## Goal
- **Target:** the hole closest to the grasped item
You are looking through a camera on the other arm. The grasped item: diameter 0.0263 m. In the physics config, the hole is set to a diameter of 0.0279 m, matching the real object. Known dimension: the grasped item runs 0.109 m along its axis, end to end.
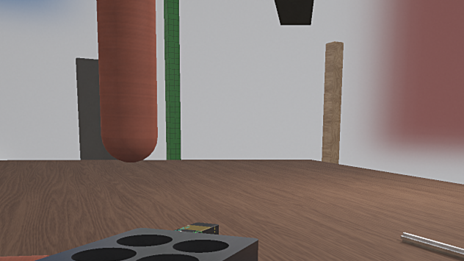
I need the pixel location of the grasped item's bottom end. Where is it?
(130,162)
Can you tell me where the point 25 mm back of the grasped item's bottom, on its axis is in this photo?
(129,110)
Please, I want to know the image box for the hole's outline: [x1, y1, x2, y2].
[116, 234, 172, 246]
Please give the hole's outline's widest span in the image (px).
56
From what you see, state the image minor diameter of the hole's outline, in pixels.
12
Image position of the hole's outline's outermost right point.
(172,239)
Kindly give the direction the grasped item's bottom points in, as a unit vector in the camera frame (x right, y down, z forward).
[-0.04, 0.98, 0.17]
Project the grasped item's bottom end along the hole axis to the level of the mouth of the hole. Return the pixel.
(132,242)
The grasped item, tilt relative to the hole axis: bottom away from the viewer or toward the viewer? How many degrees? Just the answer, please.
0°
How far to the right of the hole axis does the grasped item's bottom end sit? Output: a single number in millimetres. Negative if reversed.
-5.9
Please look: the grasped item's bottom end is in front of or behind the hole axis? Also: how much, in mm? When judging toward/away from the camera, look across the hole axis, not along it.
Unclear from this view: somewhere between 11.0 mm in front and 1.0 mm in front. I'd look again from closer, or from another side.
